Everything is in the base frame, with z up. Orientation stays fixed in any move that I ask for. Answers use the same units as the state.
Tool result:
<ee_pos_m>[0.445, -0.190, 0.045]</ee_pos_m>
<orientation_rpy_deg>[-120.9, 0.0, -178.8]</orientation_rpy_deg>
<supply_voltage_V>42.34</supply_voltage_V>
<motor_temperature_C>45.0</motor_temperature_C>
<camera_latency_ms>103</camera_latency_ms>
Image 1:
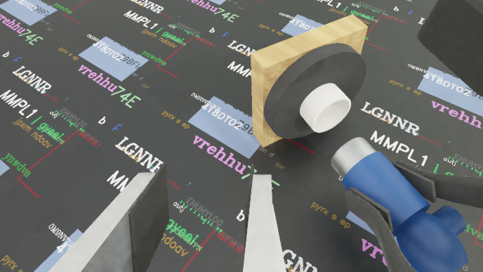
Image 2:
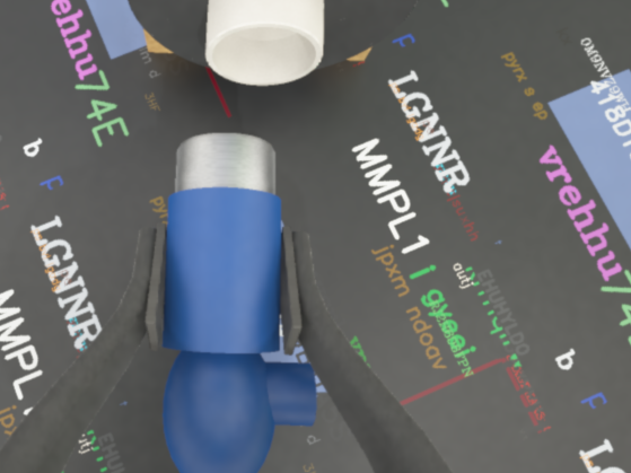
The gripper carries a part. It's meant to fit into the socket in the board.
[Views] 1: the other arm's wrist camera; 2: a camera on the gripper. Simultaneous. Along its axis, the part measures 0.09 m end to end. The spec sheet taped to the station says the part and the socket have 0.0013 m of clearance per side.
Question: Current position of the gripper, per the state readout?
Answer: [0.445, -0.190, 0.045]
